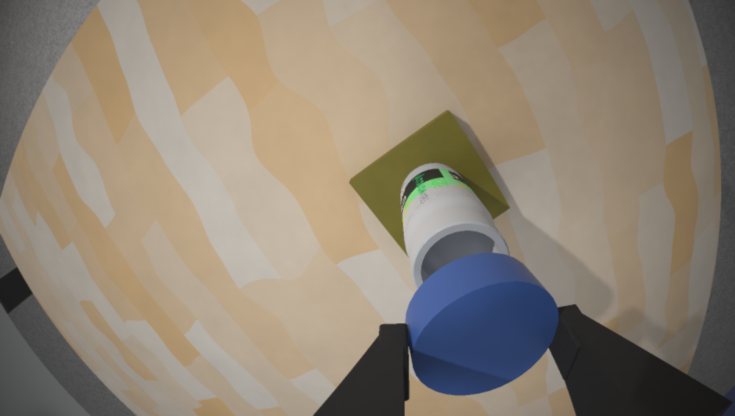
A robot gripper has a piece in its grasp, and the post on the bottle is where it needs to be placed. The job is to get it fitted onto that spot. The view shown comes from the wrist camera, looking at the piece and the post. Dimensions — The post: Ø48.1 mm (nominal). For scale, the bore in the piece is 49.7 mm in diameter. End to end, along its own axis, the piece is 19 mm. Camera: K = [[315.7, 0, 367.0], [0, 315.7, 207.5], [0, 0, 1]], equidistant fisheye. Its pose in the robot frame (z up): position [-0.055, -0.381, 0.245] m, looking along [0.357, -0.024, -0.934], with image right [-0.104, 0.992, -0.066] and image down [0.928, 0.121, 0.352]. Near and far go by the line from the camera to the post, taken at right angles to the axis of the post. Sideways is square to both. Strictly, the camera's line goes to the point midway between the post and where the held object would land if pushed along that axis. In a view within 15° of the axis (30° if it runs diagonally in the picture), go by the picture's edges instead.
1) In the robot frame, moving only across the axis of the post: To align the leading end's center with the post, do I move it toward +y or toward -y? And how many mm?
1.8 mm +y

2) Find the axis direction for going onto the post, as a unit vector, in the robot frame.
[0.00, 0.00, -1.00]

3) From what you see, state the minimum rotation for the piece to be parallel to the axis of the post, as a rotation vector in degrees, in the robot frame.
[5, 2, 0]

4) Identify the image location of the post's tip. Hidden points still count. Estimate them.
[462, 268]

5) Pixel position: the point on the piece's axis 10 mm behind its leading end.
[481, 330]

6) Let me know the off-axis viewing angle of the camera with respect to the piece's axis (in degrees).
43.8

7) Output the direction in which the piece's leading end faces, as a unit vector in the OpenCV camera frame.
[-0.02, -0.34, 0.94]

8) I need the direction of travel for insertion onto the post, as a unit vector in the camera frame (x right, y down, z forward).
[0.07, -0.35, 0.93]

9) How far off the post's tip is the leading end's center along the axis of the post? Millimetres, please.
32.7 mm

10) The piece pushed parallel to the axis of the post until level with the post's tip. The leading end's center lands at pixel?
[458, 269]
